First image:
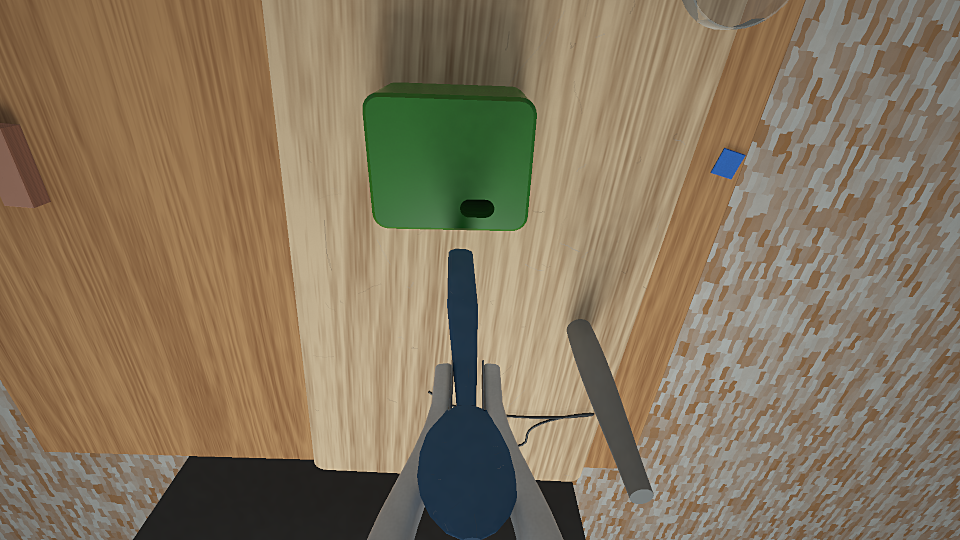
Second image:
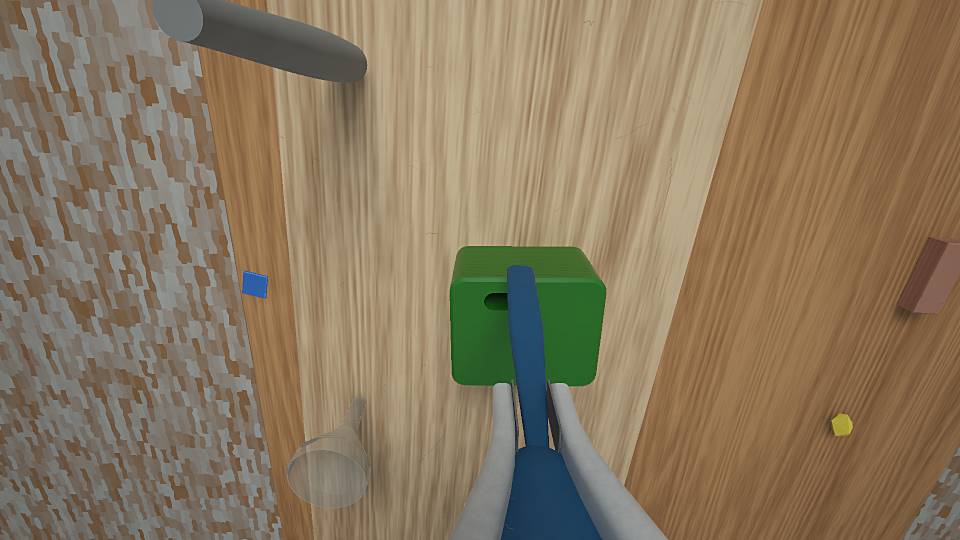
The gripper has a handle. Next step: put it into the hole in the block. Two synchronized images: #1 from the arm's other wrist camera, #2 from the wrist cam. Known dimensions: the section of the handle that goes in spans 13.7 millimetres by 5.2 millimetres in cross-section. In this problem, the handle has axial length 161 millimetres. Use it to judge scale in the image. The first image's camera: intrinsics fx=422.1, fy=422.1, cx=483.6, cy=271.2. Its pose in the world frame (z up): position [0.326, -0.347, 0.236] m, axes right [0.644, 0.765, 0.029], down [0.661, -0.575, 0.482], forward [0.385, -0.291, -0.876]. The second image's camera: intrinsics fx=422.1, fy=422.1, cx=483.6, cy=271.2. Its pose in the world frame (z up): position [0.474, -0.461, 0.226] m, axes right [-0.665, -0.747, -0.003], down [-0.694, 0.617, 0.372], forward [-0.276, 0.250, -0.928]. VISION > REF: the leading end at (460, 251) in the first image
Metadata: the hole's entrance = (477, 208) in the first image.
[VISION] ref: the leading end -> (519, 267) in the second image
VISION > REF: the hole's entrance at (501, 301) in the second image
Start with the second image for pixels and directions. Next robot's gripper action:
Tilt the handle's tail end 2° right, pivoting on its leading end. Roll it 2° counterclockwise, as seen from its tail end. Move the handle 12.4 mm left and 21.4 mm away from the camera. Then guide it straight in.
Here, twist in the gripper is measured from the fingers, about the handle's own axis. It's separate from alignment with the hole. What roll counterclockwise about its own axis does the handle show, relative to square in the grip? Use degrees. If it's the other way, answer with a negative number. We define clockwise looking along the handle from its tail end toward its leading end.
-2
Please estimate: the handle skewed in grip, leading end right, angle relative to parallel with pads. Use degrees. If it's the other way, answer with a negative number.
+2
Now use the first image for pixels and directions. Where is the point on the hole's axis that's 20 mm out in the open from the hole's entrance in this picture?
(477, 222)
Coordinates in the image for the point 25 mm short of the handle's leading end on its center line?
(461, 271)
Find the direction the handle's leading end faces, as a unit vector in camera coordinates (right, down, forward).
[-0.07, -0.45, 0.89]
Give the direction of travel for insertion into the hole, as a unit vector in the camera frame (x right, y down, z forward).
[-0.03, -0.48, 0.88]
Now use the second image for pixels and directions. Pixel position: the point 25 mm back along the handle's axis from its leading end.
(522, 289)
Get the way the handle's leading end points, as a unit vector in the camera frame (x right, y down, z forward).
[0.04, -0.40, 0.91]
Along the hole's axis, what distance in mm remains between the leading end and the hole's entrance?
7.0 mm
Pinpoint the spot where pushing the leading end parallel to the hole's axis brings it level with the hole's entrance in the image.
(518, 263)
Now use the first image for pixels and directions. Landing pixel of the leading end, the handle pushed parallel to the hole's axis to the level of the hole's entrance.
(460, 246)
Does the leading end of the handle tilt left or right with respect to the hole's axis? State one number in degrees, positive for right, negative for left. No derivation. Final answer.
-2
